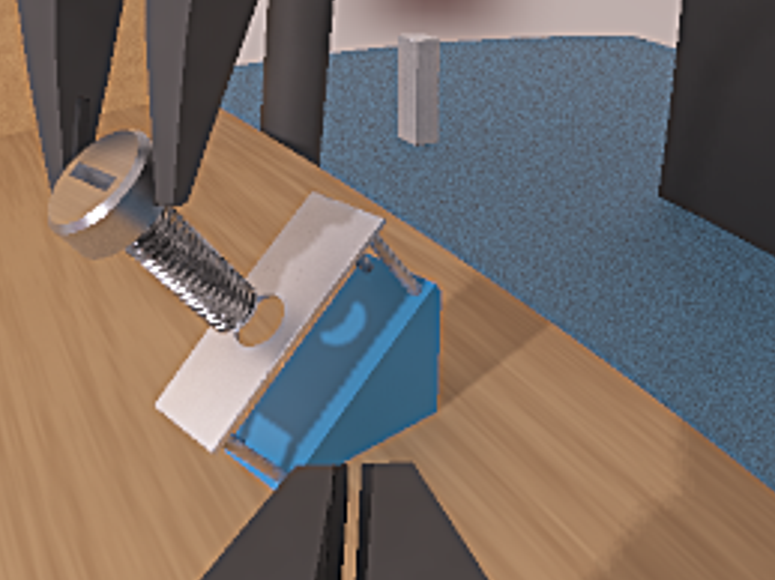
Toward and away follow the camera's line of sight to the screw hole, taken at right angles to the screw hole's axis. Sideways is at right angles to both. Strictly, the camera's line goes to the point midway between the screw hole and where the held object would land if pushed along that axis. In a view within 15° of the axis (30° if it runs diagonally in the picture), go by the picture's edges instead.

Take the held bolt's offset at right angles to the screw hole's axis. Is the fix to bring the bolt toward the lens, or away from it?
Toward the lens, 7.4 mm.
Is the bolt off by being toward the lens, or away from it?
Away from the lens, 7.4 mm.
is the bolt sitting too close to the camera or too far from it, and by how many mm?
too far from the camera, 7.4 mm
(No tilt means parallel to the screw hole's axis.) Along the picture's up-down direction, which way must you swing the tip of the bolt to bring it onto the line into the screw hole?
Upward
